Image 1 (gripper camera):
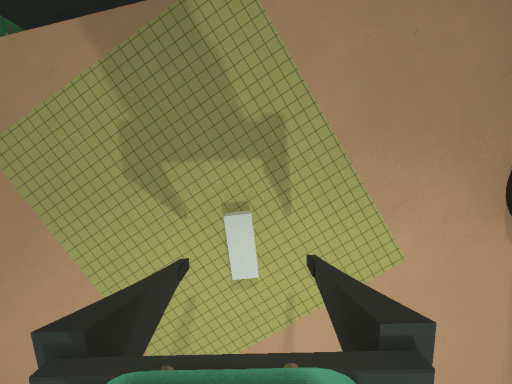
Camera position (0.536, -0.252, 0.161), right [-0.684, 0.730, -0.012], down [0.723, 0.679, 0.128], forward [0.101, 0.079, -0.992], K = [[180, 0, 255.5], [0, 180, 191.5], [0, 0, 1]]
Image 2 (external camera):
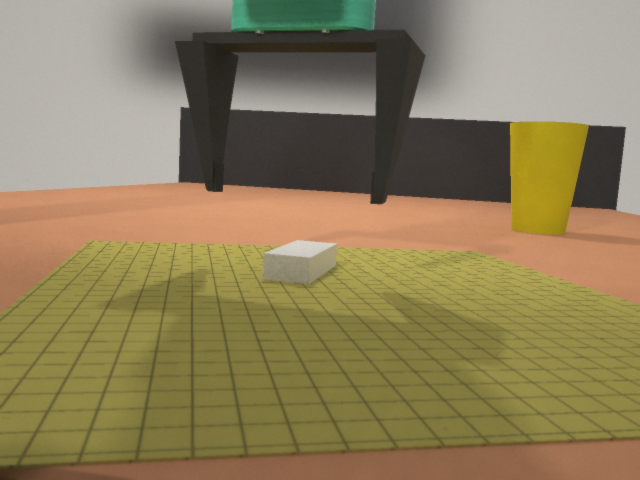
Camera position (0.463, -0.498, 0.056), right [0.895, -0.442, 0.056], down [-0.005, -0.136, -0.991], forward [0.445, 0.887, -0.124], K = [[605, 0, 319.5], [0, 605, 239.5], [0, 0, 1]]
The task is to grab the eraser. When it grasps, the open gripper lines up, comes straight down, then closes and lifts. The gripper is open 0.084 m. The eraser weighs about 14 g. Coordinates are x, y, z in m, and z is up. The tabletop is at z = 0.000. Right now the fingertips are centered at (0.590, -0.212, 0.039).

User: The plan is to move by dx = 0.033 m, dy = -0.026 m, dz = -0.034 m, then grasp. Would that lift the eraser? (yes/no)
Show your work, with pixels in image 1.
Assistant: Open fingertips: (158, 249) and (250, 246)
Their height above the table: 0.005 m
Way in: a finger hits the eraser at (251, 246).
Answer: no
